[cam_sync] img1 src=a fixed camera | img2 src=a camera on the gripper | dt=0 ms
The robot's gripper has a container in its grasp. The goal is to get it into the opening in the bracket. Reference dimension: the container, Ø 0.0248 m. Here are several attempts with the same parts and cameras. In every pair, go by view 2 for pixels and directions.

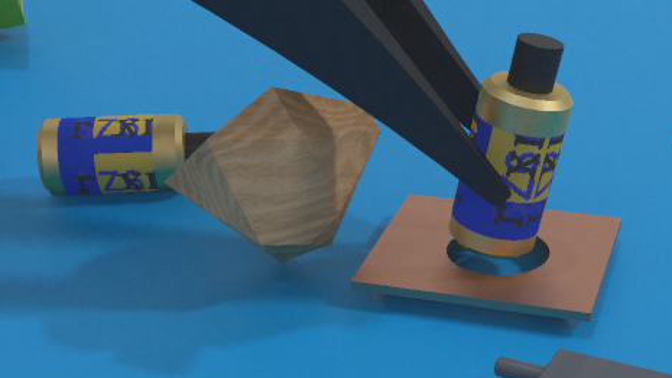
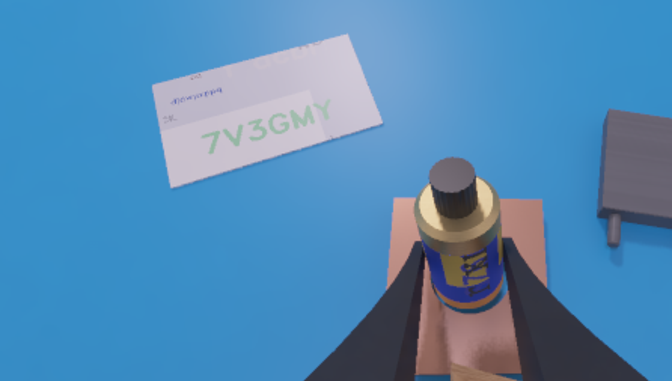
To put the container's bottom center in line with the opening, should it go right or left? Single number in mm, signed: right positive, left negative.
0.7

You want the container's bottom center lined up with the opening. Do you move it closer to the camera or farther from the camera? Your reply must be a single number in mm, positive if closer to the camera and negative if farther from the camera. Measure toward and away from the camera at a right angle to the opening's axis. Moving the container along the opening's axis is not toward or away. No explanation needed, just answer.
-2.6

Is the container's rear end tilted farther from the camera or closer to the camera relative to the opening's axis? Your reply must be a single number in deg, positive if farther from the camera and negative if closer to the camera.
11

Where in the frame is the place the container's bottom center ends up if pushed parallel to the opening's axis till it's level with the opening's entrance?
x=469, y=281

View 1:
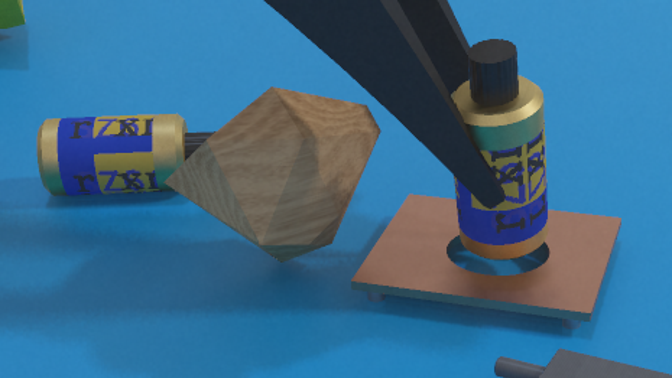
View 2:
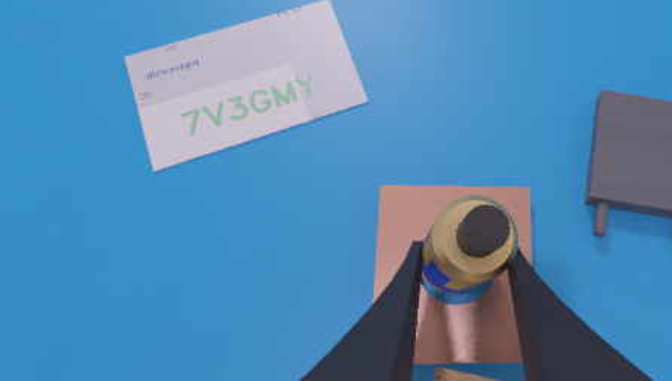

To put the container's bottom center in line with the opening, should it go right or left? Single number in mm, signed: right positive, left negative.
2.0

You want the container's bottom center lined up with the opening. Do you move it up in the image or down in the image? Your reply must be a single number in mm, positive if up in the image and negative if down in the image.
-1.2

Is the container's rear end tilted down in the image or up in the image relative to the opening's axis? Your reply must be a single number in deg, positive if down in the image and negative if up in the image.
3

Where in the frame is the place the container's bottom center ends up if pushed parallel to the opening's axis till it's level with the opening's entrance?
x=451, y=261
